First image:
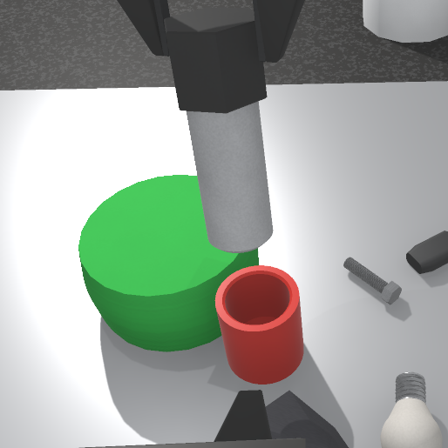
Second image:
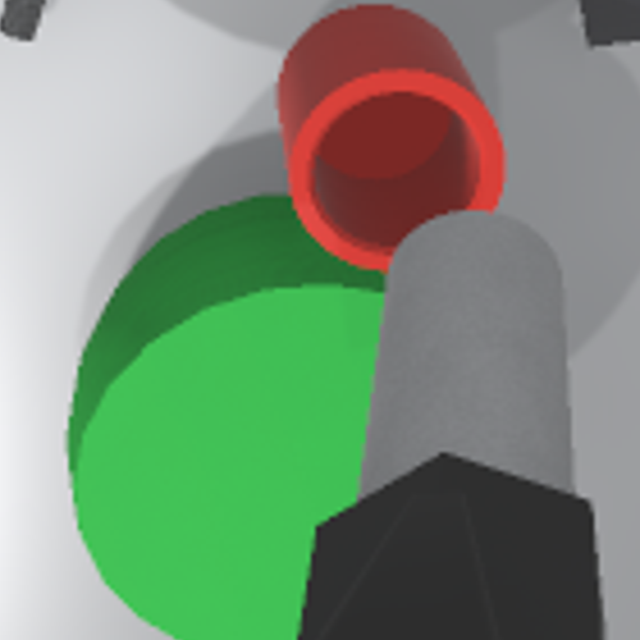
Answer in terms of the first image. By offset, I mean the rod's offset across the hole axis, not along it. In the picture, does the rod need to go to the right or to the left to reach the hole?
It needs to go to the right.
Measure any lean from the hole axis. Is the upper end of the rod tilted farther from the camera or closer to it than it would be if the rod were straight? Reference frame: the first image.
farther
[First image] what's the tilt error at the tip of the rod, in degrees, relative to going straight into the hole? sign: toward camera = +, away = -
+13.0°
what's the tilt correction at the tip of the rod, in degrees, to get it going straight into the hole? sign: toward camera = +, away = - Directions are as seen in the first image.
-13.0°
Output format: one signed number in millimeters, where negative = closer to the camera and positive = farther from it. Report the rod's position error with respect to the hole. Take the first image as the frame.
-4.5
